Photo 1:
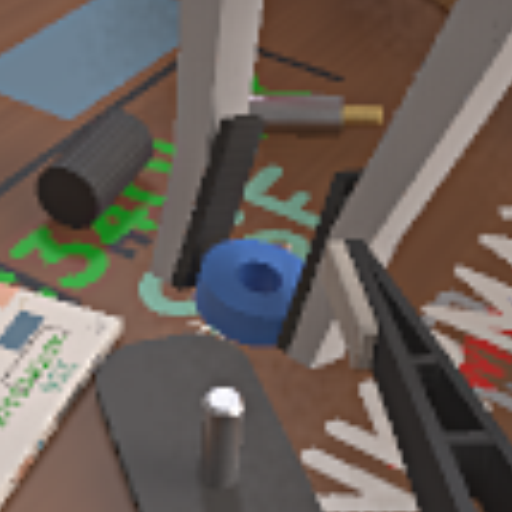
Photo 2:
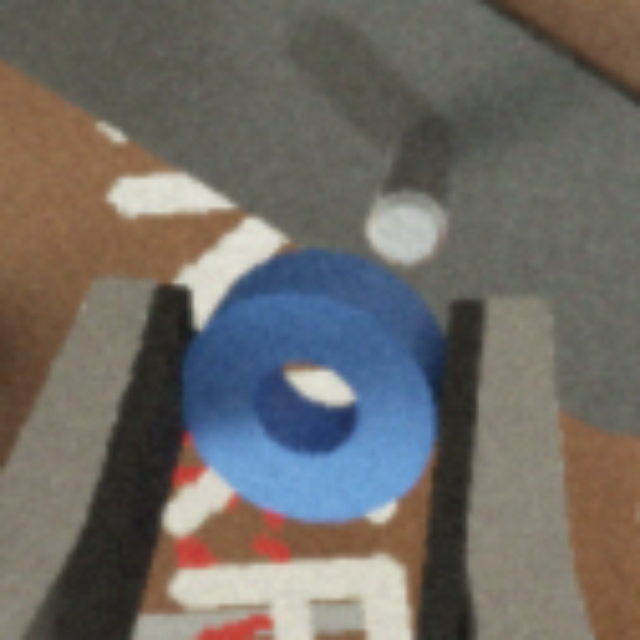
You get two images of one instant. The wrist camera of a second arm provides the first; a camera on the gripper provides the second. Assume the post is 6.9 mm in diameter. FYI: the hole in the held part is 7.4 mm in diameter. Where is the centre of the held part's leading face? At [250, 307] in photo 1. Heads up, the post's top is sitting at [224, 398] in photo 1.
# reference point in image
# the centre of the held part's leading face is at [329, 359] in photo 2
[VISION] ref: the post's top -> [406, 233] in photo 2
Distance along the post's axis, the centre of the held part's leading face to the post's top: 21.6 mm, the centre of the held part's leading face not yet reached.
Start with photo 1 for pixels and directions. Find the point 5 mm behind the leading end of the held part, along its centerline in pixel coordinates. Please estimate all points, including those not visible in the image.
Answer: [258, 283]

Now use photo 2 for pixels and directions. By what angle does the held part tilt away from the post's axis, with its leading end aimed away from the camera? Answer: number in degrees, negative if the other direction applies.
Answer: -6.7

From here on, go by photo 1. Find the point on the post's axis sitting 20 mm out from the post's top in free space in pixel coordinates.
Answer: [231, 307]

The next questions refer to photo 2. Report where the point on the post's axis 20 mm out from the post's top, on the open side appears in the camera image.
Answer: [379, 343]

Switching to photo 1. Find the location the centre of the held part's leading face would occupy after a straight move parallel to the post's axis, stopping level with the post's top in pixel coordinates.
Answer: [242, 406]

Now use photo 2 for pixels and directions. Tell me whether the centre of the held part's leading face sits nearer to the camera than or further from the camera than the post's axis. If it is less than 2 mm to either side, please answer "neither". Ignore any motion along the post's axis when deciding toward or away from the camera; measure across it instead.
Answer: neither

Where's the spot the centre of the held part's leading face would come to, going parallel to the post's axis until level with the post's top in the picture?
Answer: [367, 238]

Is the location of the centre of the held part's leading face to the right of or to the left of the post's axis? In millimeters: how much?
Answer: Left, 3.1 mm

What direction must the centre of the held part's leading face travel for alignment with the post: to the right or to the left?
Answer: Right

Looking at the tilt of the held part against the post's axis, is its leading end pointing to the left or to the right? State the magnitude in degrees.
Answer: Right, 5.5°

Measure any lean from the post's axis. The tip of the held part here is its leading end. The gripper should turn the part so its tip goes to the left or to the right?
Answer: So the tip goes to the left.

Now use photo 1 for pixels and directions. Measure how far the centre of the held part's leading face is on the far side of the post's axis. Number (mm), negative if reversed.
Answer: -1.5

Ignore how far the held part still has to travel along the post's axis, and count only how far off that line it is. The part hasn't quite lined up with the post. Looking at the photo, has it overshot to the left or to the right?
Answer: It has overshot to the right.

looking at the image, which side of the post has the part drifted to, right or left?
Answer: right
